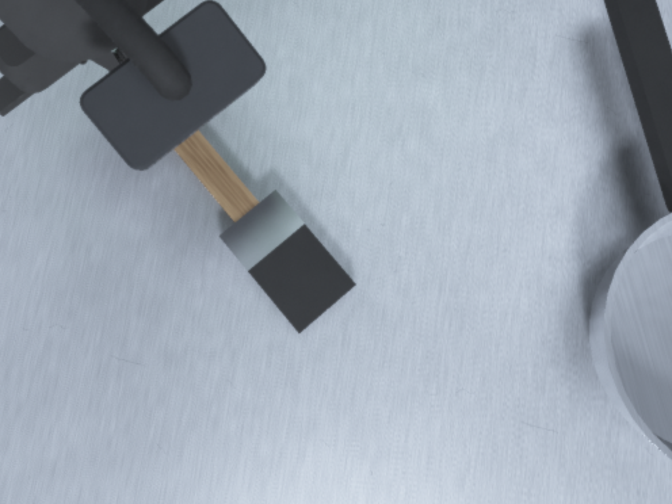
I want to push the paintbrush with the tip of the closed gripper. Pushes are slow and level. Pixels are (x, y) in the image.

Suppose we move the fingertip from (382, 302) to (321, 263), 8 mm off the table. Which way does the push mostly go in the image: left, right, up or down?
left

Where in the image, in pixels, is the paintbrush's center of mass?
(251, 218)

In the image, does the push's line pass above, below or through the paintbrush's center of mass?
Through it

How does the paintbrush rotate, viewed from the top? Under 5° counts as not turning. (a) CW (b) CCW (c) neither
c
